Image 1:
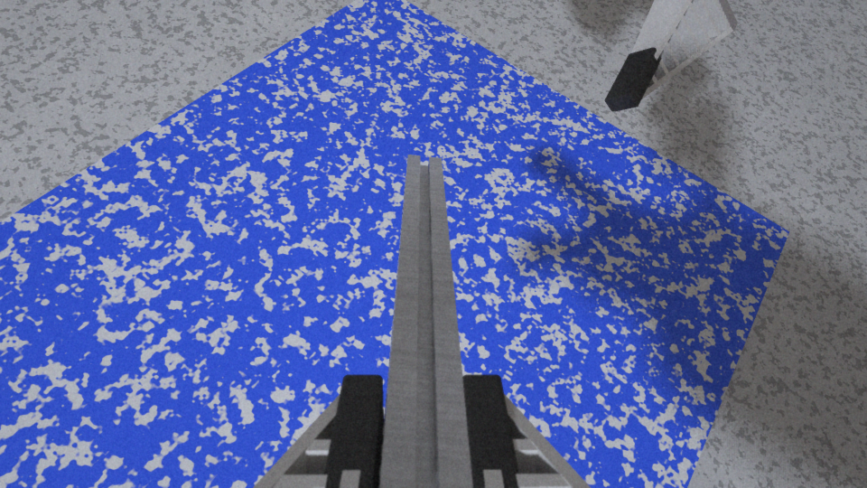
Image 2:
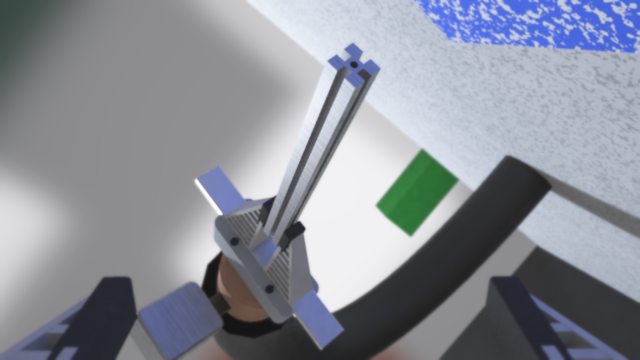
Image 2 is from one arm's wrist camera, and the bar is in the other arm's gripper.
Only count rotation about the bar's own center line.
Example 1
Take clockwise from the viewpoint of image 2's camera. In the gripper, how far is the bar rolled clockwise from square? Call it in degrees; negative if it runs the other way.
-6
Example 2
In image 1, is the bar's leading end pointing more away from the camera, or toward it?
away
